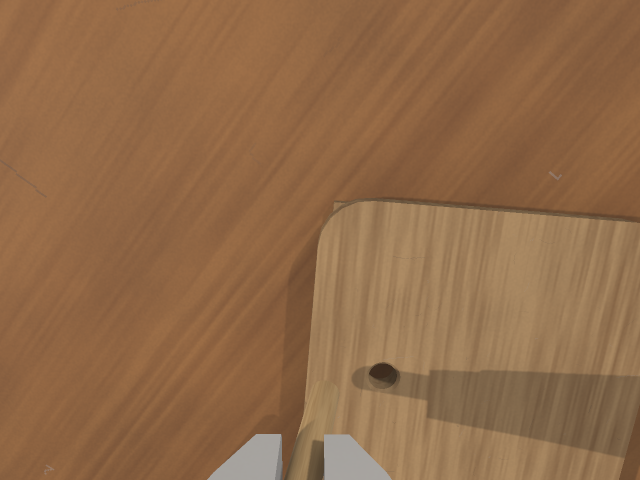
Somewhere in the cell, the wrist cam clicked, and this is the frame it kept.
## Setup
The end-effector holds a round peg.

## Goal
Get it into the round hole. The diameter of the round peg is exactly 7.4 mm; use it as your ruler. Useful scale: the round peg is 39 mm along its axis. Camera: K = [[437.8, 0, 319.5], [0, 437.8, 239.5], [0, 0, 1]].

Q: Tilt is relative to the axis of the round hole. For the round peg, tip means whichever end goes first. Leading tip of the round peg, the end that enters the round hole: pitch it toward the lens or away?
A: Away
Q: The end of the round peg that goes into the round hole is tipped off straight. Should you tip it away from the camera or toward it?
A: away
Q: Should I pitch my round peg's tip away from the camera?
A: Yes.
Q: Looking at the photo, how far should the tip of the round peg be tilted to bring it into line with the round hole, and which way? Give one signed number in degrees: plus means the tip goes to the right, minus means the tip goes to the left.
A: -10.3°
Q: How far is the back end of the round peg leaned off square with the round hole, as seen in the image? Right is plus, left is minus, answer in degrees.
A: -10.3°
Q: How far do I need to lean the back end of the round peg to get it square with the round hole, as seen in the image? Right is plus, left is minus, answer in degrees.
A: 10.3°
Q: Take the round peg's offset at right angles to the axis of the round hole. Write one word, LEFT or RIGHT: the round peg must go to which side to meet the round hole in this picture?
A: RIGHT
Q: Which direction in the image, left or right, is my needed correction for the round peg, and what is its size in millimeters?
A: Right, 15.7 mm
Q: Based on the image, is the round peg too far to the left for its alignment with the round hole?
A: Yes
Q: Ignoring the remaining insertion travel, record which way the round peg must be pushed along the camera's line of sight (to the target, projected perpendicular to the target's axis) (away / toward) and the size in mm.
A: Away, 3.6 mm
